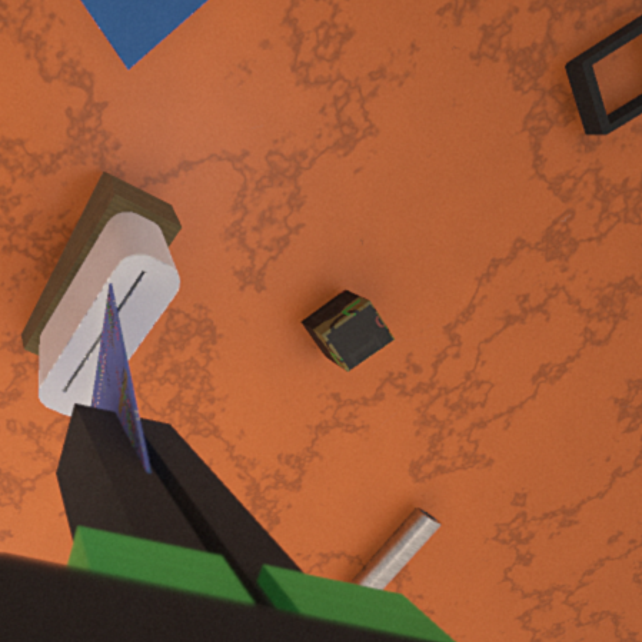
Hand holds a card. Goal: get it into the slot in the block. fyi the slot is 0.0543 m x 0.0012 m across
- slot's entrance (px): (101, 335)
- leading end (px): (99, 353)
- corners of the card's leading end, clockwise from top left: (108, 286), (111, 286), (92, 411), (90, 411)
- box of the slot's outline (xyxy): [63, 273, 143, 390]
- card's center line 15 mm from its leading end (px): (103, 379)
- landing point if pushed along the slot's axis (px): (98, 345)
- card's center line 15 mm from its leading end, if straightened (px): (103, 378)
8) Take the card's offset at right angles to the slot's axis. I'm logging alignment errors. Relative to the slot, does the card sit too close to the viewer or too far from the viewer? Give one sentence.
It sits too far from the viewer.
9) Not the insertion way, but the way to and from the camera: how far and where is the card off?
4 mm too far from the camera
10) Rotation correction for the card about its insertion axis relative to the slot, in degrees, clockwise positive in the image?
+23
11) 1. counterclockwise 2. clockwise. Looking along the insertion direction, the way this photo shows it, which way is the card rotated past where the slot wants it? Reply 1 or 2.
1
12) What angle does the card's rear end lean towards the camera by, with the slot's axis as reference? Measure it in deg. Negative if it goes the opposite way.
-1
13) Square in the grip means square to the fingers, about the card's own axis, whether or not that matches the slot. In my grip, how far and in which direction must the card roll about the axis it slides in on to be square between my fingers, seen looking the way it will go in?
10° clockwise
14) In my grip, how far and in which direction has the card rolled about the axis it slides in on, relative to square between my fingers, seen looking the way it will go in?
10° counterclockwise
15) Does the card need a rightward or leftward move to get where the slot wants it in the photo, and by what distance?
Rightward, 1 mm
